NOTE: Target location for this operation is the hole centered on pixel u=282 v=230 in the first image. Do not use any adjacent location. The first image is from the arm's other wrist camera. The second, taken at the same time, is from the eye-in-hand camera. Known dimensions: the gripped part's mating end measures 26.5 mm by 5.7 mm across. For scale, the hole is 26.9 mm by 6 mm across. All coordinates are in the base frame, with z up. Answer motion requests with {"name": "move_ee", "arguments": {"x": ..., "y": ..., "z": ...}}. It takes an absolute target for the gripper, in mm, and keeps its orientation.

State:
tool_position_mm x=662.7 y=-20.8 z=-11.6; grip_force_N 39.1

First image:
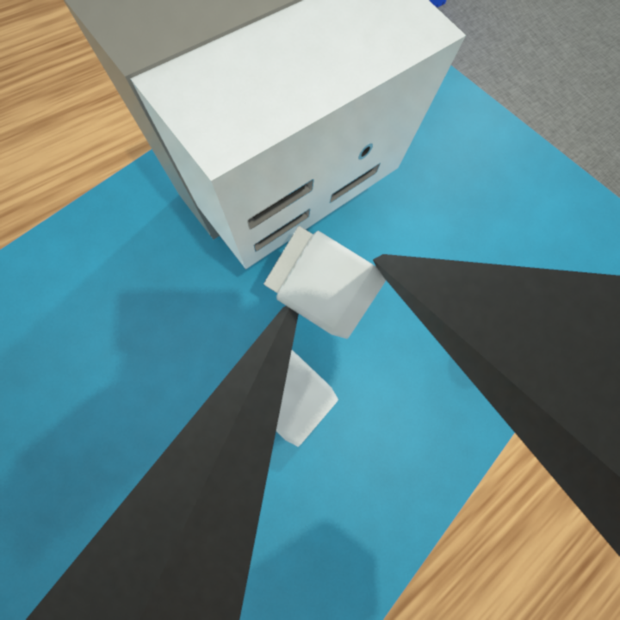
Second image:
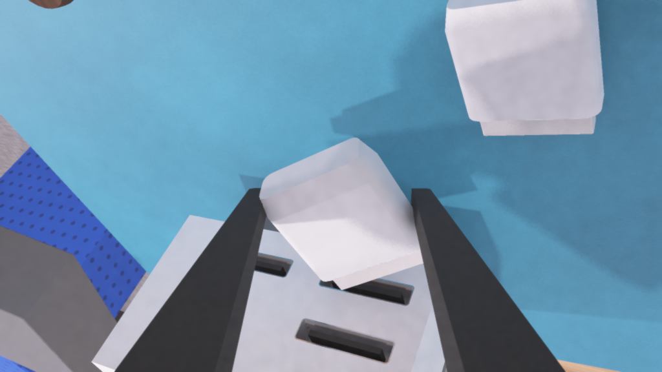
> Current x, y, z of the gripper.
x=662.7 y=-20.8 z=-11.6
